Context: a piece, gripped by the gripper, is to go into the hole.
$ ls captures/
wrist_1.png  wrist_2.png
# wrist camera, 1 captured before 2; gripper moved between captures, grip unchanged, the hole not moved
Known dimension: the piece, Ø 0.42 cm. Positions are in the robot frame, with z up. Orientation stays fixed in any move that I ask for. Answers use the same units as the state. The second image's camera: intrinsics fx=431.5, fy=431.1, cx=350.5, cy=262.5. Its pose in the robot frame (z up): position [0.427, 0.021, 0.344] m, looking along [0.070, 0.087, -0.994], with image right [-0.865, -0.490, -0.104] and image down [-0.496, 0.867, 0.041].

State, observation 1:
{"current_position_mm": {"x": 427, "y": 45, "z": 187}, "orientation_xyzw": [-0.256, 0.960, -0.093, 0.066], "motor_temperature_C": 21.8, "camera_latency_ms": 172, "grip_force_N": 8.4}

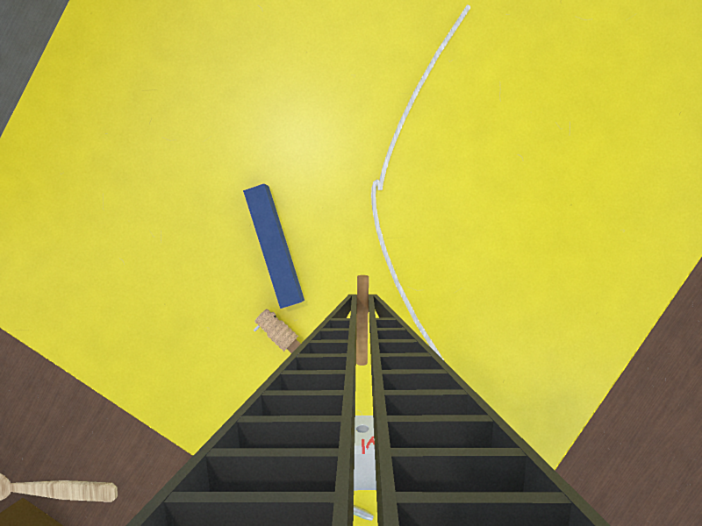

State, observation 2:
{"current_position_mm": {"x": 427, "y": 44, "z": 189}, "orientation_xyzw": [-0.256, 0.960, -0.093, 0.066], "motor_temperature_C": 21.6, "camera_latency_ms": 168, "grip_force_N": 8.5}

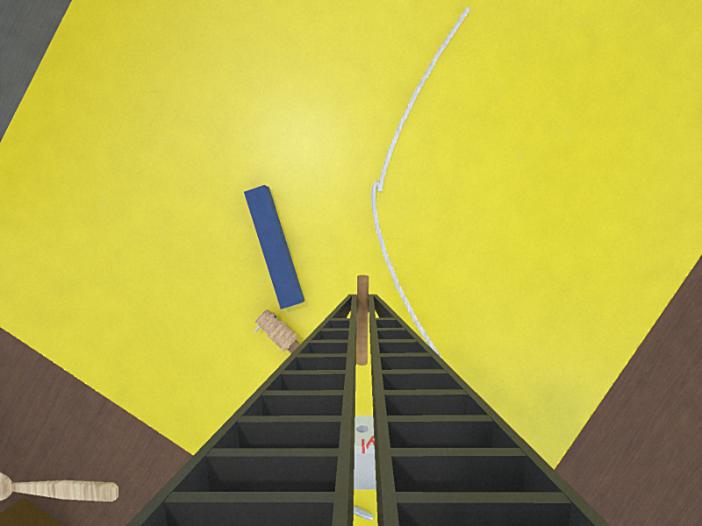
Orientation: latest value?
[-0.256, 0.960, -0.093, 0.066]
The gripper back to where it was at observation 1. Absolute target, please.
{"x": 427, "y": 45, "z": 187}
